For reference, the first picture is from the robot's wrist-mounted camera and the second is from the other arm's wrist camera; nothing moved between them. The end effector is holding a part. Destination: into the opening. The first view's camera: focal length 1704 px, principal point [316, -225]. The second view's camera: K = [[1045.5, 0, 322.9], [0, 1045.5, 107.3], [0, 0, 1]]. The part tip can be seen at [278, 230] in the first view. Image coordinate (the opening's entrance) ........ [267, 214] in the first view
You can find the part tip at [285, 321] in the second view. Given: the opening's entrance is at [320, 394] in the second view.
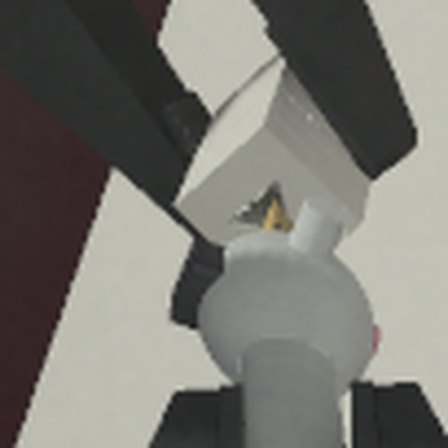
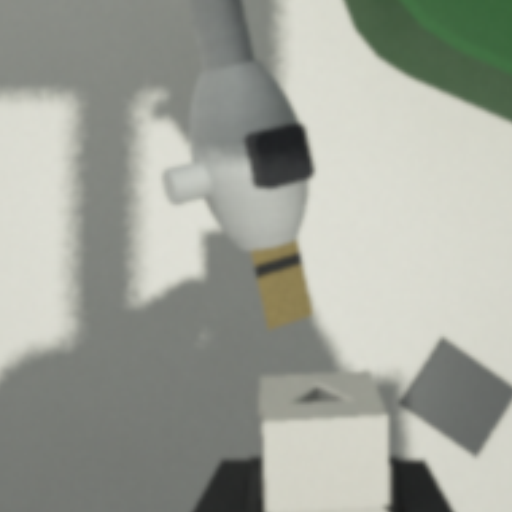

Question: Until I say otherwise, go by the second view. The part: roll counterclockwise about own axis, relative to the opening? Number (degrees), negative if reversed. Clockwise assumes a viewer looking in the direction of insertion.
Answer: 23
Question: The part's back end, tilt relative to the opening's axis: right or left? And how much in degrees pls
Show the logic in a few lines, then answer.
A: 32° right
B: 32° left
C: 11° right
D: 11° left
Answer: Tip at [285, 321]
30 mm back along its center line: [233, 85]
If it were straight, that would be at [278, 80]
The difference has a component of 45.2 px left
At about 8.16 px/mm, that's 45.2 / 8.16 = 5.5 mm
Its back end leans asin(5.5 / 30) = 11° that way, so its tip points right
Answer: D
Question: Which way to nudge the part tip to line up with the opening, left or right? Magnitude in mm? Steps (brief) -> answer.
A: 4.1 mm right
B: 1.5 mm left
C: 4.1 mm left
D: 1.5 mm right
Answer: Tip at [285, 321], opening at [320, 394]
Gap along the axis ≈ 9.8 mm
Pushed straight in, it lands at [287, 397]
Its miss has a component of 32.8 px left
Scale that way ≈ 7.96 px/mm
Offset = 32.8 / 7.96 = 4.1 mm
Answer: A
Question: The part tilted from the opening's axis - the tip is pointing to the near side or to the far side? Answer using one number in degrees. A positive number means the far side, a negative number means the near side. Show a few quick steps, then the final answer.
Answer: If it were straight, the part would be seen about 74° from end-on
It's seen about 77° from end-on
Its back end leans 77 - 74 = 3° to the far side, so its tip points to the near side
Answer: -3
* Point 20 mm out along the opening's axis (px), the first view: [239, 304]
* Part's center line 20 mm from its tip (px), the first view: [284, 311]
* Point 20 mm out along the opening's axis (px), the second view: [315, 238]
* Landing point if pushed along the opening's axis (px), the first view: [290, 190]
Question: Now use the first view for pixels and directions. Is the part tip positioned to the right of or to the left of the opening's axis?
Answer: Right
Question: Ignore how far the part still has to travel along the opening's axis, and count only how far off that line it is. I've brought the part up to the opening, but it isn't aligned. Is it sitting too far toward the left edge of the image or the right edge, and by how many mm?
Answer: The right edge, 1.7 mm
